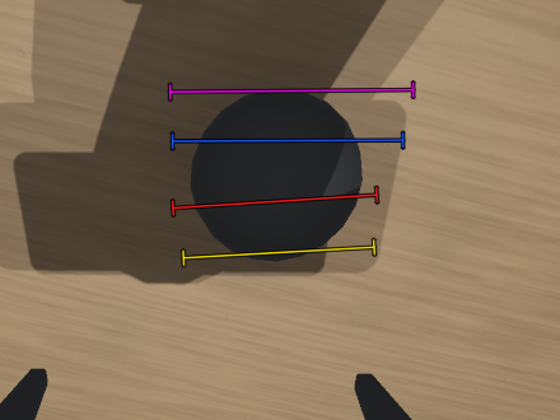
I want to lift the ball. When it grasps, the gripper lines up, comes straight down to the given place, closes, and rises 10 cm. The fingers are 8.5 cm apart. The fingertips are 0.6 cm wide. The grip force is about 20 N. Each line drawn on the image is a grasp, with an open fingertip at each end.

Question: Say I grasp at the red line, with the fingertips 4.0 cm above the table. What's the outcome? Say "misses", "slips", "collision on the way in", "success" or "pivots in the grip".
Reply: success
